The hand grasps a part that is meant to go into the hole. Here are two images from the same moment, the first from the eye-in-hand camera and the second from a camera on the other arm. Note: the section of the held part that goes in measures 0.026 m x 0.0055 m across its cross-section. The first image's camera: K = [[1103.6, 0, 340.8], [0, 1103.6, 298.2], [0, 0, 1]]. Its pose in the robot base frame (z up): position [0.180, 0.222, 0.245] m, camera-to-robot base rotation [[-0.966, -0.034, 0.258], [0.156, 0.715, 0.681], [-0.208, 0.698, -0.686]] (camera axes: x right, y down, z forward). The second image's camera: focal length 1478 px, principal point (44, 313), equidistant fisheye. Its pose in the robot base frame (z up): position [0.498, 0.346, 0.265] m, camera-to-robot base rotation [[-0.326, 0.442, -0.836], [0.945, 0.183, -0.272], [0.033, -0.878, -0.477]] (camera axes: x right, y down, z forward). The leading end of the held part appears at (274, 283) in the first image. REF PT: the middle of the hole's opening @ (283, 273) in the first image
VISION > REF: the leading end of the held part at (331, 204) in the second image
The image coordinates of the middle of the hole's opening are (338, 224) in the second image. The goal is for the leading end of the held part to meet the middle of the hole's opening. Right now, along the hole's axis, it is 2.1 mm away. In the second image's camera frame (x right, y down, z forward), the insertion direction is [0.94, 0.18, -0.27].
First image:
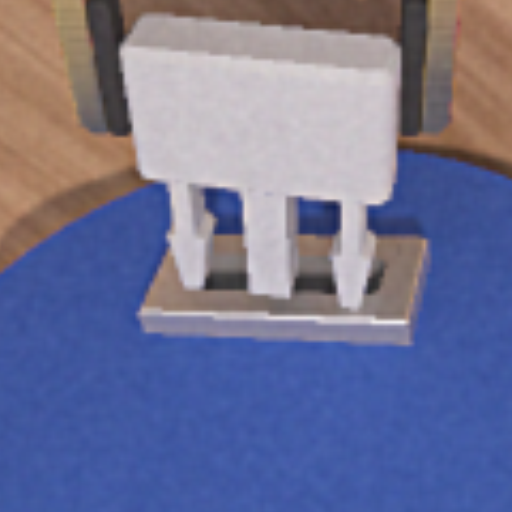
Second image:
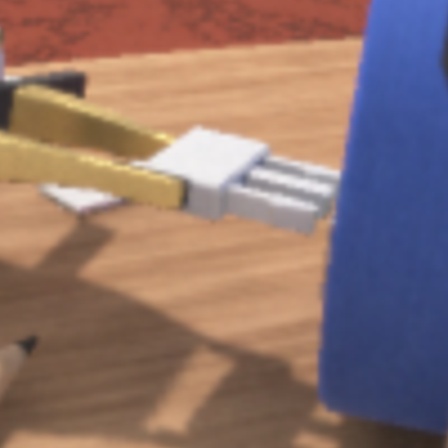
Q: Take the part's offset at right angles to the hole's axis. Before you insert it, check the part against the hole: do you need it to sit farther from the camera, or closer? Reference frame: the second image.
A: Farther

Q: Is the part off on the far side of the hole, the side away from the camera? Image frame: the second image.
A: No

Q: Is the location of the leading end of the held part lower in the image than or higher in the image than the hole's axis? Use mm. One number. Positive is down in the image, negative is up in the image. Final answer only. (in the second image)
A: -3.8

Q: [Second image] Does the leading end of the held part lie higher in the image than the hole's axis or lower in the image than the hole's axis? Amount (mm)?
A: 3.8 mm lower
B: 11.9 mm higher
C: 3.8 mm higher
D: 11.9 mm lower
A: C

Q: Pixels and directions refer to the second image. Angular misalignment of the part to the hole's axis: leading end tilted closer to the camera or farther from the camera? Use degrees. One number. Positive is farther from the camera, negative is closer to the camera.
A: -8

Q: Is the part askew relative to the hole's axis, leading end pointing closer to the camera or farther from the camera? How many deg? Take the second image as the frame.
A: 8 deg closer

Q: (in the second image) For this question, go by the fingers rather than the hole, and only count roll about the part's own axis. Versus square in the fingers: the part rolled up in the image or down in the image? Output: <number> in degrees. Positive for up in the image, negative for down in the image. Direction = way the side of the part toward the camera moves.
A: -10

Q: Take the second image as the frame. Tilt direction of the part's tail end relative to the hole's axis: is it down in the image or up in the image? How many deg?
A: 4 deg up

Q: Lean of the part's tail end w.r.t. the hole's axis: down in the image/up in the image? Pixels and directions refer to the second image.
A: Up

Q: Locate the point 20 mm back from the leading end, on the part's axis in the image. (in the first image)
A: (267, 163)

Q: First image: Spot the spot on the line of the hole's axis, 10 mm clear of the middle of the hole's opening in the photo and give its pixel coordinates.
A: (268, 216)

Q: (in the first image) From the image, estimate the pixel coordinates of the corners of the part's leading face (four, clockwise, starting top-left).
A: (193, 257), (366, 279), (359, 309), (182, 286)

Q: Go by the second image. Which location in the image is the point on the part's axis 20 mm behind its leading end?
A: (239, 181)

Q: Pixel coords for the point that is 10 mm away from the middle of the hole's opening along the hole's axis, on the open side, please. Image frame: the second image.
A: (290, 216)

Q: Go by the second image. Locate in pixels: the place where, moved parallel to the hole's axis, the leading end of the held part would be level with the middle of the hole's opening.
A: (341, 205)

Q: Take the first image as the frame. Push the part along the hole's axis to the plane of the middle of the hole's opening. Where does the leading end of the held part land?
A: (277, 294)

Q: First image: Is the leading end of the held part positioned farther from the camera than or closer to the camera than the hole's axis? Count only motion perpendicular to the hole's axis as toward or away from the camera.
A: Closer

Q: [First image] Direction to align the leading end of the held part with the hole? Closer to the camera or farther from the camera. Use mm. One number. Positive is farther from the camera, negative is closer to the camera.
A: 3.8
